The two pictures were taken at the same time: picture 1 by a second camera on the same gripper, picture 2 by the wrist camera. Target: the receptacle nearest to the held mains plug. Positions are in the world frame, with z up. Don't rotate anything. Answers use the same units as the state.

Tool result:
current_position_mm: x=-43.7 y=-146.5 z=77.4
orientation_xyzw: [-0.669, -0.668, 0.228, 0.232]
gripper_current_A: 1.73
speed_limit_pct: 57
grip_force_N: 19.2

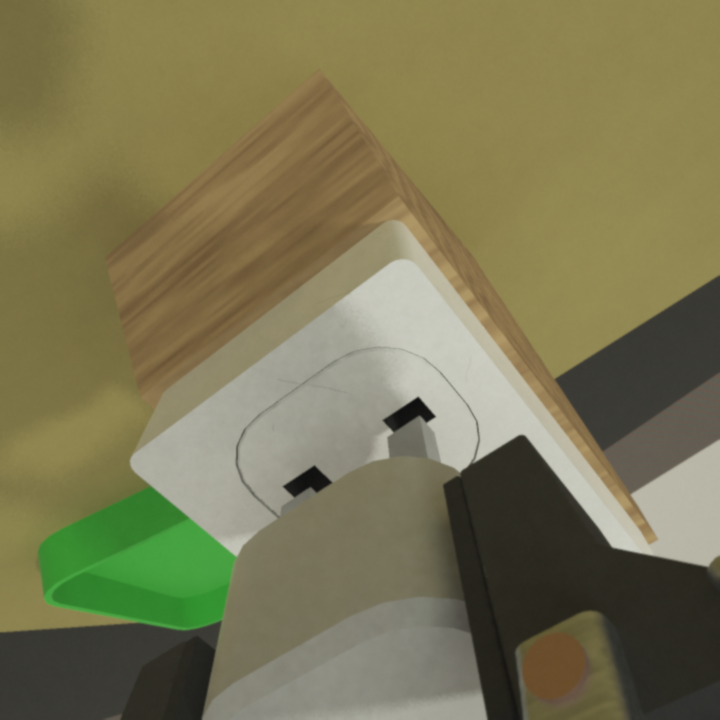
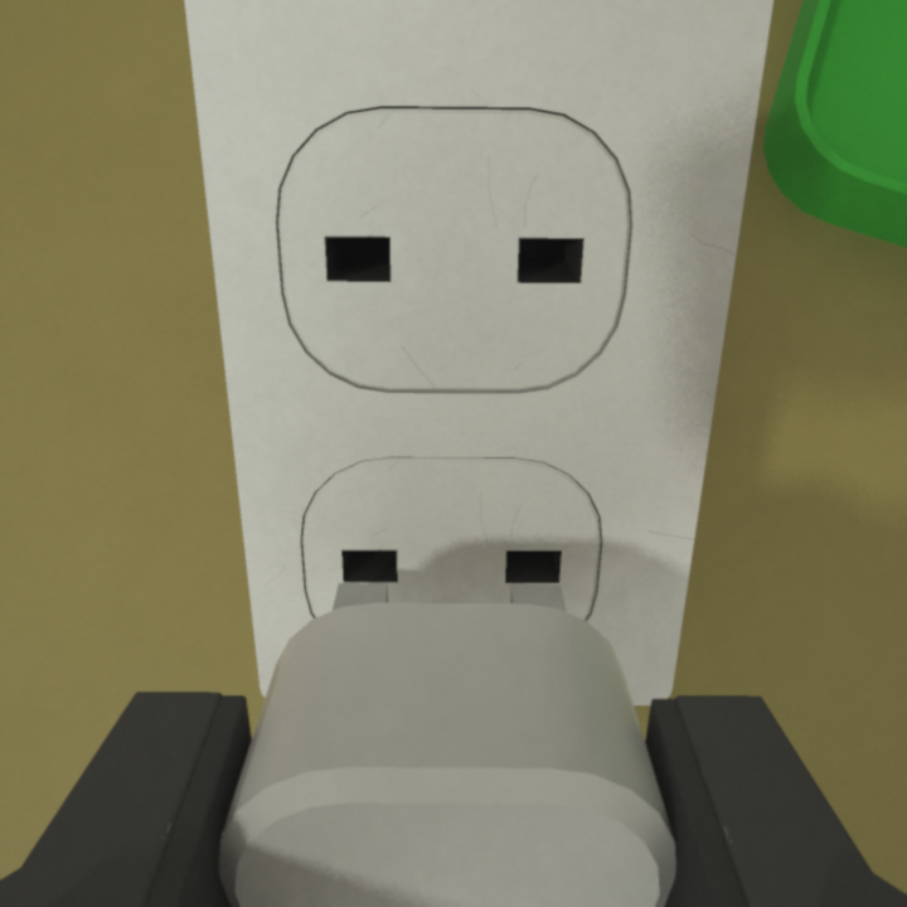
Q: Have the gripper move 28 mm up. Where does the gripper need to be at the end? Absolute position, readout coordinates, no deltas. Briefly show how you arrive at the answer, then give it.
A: Now at x=-43.7 y=-146.5 z=77.4
Move by x=0.0 y=0.0 z=28.0
x: -43.7 + 0.0 = -43.7
y: -146.5 + 0.0 = -146.5
z: 77.4 + 28.0 = 105.4
Answer: x=-43.7 y=-146.5 z=105.4
